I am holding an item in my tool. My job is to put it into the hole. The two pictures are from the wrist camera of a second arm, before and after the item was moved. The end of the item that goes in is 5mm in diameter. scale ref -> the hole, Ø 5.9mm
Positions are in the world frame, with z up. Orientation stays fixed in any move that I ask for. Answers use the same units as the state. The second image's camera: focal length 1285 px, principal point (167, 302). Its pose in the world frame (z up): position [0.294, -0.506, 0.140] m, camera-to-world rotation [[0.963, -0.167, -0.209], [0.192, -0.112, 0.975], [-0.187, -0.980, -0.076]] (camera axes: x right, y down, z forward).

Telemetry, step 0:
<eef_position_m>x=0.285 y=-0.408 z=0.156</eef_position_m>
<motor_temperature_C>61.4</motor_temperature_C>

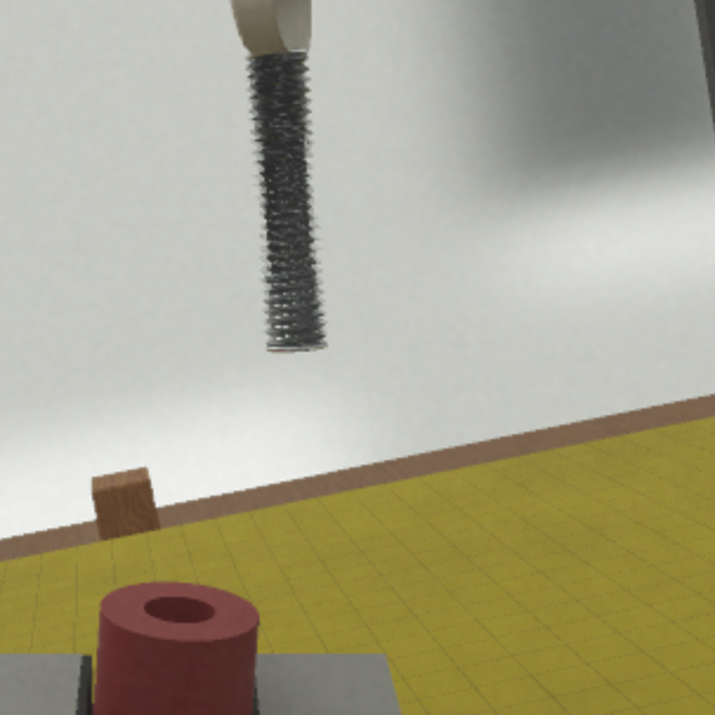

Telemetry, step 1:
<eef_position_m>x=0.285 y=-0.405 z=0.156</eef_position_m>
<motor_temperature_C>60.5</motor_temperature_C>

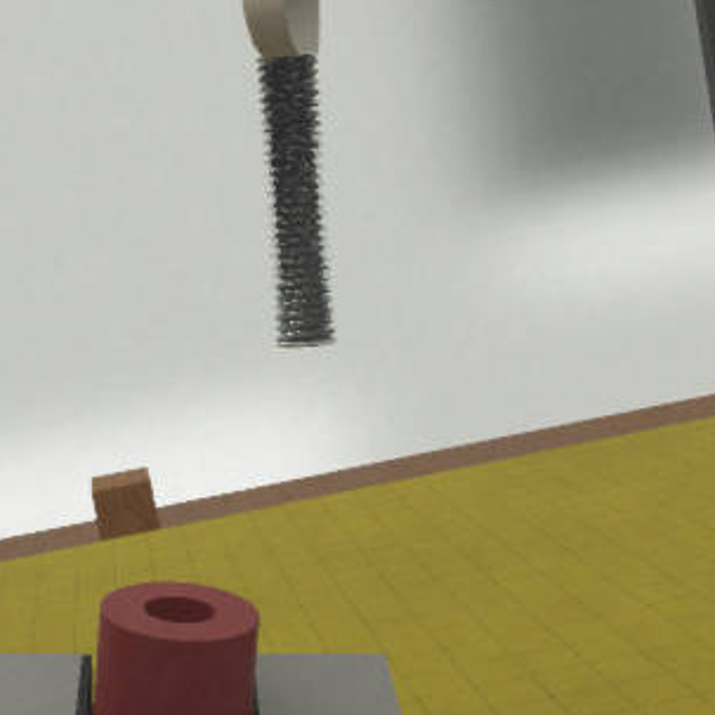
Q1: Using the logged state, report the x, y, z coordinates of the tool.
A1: x=0.285 y=-0.405 z=0.156
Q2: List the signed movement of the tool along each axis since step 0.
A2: x=0.000 y=0.003 z=0.000
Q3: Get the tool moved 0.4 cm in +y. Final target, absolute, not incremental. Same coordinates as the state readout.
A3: x=0.285 y=-0.401 z=0.156
